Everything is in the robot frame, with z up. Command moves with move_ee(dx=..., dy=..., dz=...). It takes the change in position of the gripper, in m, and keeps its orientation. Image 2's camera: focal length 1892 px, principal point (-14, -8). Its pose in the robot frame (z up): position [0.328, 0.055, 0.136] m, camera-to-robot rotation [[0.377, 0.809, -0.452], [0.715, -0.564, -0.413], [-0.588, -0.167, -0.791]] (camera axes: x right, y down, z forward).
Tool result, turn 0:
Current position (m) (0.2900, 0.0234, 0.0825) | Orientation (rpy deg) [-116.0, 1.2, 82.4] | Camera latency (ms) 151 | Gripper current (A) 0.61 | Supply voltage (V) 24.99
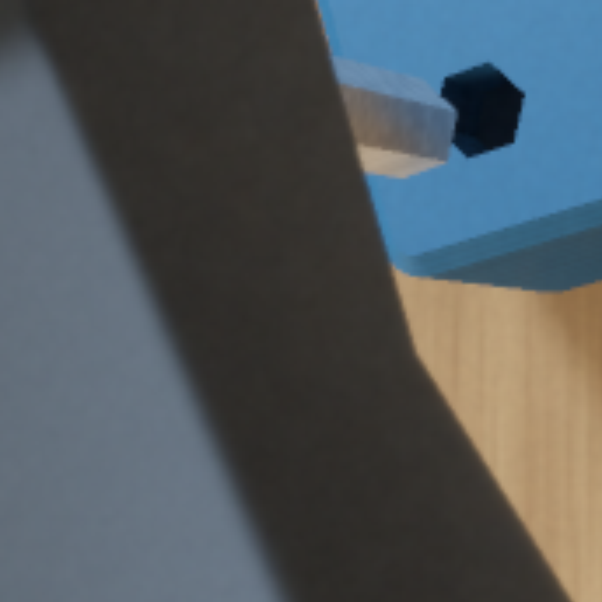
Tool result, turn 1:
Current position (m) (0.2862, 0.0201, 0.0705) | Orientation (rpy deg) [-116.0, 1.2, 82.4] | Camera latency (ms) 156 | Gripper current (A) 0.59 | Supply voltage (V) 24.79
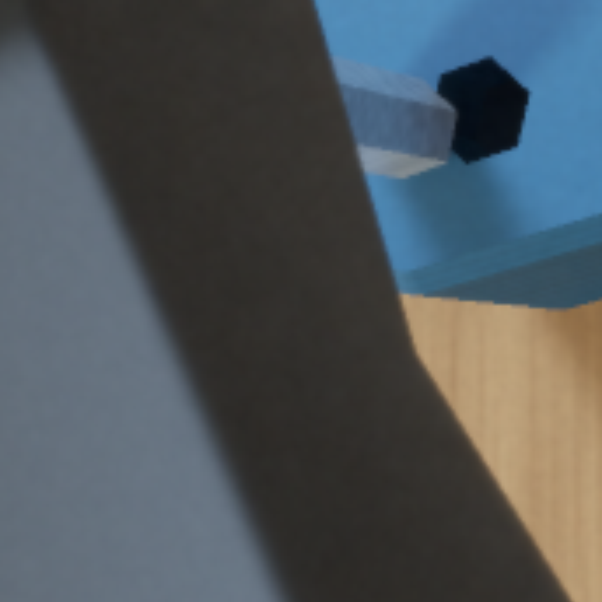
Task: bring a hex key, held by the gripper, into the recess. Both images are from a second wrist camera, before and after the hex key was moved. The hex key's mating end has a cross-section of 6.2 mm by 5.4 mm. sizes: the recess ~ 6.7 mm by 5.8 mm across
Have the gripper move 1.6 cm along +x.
move_ee(dx=0.0160, dy=0.0000, dz=0.0000)

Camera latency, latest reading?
156 ms

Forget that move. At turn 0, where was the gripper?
(0.2900, 0.0234, 0.0825)
